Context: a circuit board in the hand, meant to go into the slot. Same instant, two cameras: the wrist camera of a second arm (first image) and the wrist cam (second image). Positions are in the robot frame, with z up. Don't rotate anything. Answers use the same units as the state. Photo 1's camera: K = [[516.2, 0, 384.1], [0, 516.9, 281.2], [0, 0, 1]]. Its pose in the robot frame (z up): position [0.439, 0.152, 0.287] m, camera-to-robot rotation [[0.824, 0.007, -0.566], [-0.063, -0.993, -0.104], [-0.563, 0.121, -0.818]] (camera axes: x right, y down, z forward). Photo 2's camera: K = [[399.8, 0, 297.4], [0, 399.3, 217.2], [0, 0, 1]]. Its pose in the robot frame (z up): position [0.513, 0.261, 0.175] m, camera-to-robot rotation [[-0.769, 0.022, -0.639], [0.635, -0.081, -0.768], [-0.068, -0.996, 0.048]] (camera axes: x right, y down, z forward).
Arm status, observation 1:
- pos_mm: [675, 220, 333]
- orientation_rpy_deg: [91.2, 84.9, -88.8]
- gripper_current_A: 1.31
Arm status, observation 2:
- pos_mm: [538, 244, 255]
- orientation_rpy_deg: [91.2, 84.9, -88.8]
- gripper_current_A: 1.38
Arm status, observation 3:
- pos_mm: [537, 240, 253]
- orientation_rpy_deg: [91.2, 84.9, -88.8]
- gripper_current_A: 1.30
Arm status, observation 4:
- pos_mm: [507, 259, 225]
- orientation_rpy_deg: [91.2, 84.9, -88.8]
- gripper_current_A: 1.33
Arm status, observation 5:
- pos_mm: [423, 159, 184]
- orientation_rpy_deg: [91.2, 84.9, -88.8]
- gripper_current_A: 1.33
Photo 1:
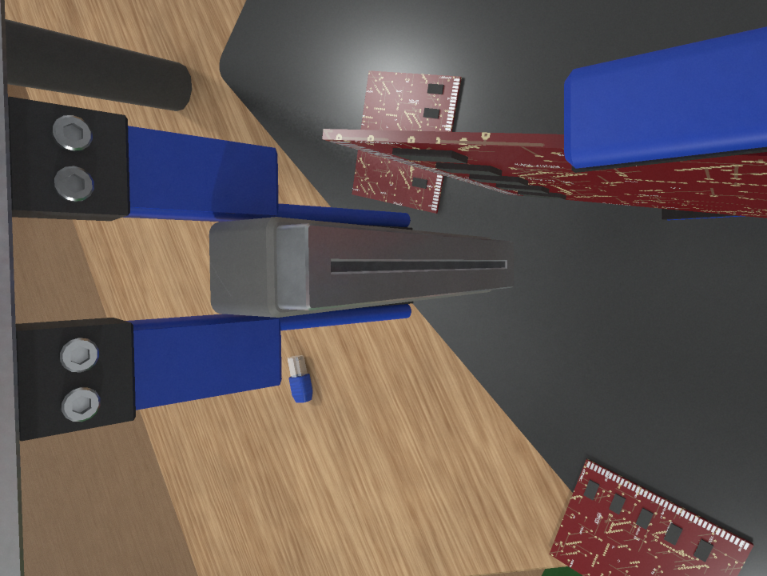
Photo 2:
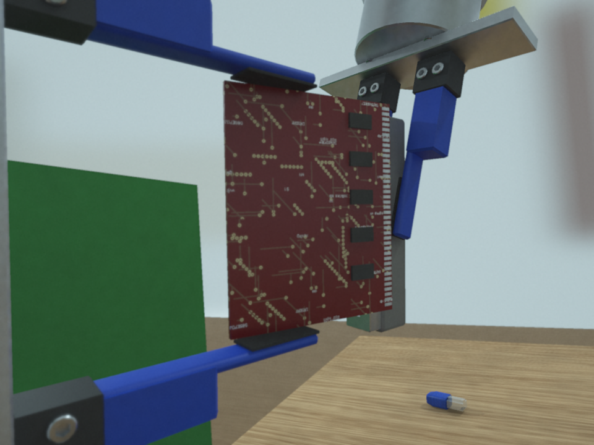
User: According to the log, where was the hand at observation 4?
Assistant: [507, 259, 225]
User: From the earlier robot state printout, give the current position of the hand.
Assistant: [423, 159, 184]
